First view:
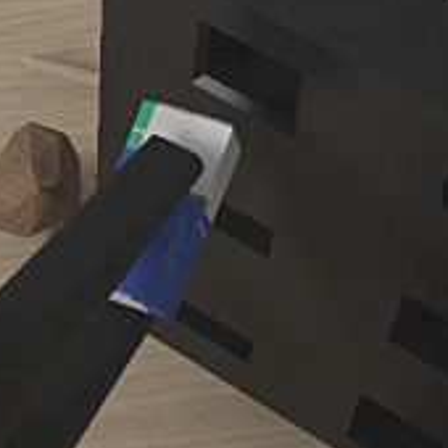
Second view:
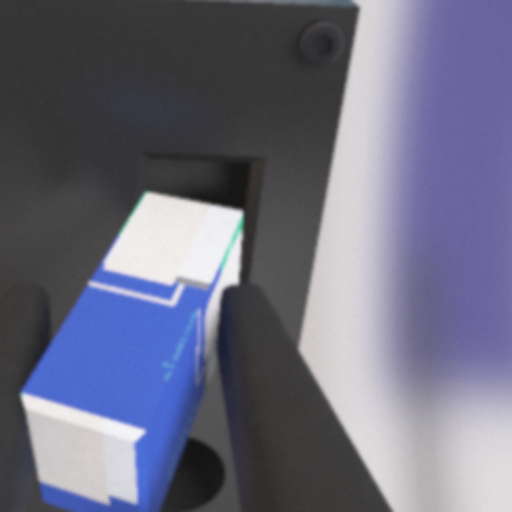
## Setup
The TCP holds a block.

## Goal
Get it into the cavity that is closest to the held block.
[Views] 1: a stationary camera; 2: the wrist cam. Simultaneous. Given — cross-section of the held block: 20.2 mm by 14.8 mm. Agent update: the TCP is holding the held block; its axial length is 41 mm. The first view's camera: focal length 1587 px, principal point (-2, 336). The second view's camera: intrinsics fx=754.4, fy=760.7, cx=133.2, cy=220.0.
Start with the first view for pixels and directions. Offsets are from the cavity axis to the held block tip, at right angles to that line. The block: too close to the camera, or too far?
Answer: Too far
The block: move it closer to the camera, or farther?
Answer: Closer
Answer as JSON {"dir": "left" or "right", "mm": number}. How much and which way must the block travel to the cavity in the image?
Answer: {"dir": "right", "mm": 3}
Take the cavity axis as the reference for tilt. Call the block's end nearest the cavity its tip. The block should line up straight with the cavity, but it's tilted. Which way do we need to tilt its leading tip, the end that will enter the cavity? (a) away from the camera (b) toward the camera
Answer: a
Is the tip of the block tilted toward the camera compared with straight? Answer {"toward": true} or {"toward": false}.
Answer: {"toward": true}
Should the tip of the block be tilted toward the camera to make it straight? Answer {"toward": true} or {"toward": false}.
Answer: {"toward": false}
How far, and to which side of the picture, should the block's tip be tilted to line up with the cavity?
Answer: 18.1° to the right
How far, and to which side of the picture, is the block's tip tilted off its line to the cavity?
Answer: 18.1° to the left
